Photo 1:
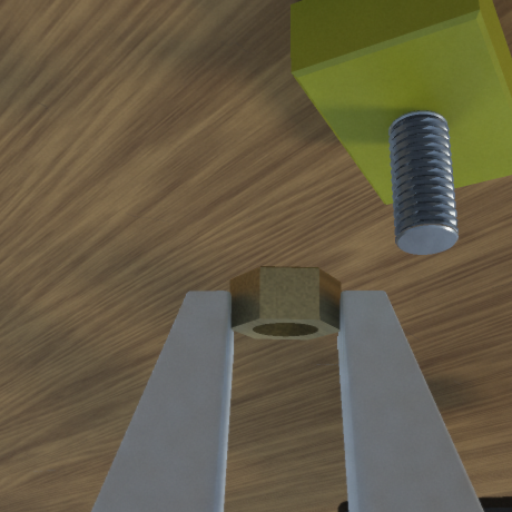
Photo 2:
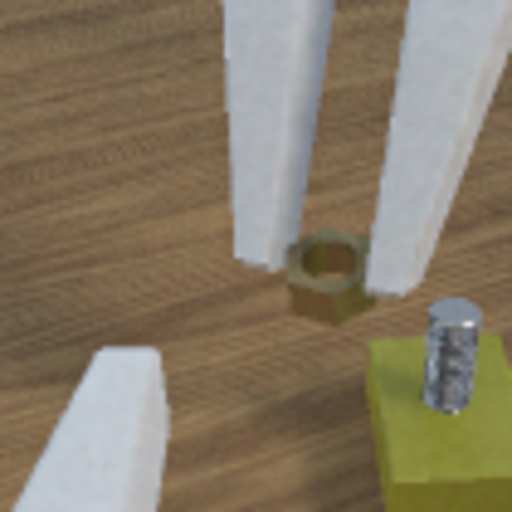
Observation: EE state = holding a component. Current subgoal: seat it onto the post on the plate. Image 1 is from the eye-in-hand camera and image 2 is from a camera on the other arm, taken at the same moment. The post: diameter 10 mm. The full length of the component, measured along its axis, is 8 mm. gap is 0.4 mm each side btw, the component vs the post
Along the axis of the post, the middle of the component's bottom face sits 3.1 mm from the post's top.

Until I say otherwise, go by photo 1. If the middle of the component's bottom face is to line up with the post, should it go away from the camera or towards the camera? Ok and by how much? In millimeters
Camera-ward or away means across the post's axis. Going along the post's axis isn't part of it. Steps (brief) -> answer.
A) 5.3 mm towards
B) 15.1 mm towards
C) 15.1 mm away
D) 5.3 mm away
Photo 1: leading end at (285, 279), post at (427, 241)
Photo 2: leading end at (332, 293), post at (455, 311)
Let g be the gap along the axis, d the offset away from photo 1's camera, and s the offset to the right in photo 1
s ≈ -22.8 mm
In photo 1 it looks 4.1 mm out along the axis: 0.88 g + 0.46 d + 0.05 s = 4.1
In photo 2 it looks 1.1 mm out along the axis: 0.81 g - 0.58 d - 0.07 s = 1.1
Solving: g = 3.2 mm, d = 5.3 mm
Answer: A
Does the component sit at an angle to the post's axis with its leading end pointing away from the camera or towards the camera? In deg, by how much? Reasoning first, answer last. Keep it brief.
If it were straight, the component would be seen about 64° from end-on
It's seen about 75° from end-on
Its rear end leans 75 - 64 = 11° away from the camera, so its leading end points towards the camera
Answer: towards, 11°
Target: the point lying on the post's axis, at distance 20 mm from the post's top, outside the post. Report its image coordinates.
(436, 361)
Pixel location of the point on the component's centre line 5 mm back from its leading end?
(285, 309)
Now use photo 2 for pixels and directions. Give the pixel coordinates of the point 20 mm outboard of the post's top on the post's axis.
(463, 221)
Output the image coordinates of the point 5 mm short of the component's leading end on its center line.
(331, 273)
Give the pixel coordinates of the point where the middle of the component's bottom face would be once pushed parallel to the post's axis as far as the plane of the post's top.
(332, 306)
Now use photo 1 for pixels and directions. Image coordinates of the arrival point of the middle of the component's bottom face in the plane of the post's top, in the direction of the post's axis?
(285, 263)
